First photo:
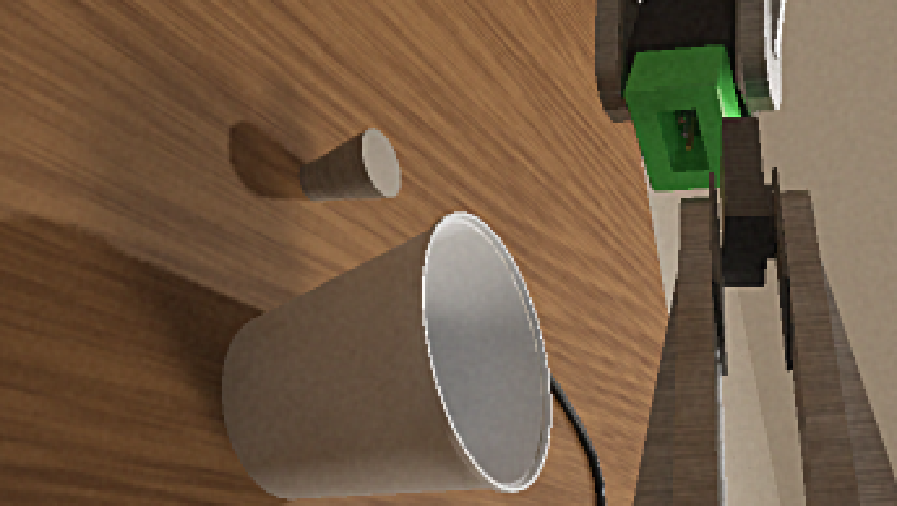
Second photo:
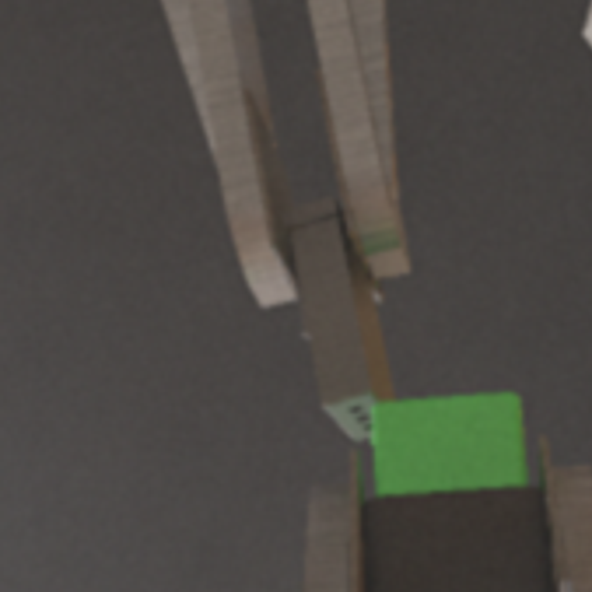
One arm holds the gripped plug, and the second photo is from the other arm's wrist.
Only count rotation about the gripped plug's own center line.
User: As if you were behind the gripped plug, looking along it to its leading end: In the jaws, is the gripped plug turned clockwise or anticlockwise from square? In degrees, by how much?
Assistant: 6 degrees clockwise
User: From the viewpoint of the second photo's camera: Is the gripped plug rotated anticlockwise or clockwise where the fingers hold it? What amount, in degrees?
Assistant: 6 degrees anticlockwise
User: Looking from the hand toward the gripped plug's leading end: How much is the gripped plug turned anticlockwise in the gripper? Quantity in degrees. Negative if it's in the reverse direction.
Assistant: -6
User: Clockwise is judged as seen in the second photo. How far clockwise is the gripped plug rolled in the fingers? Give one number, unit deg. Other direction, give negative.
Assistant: -6
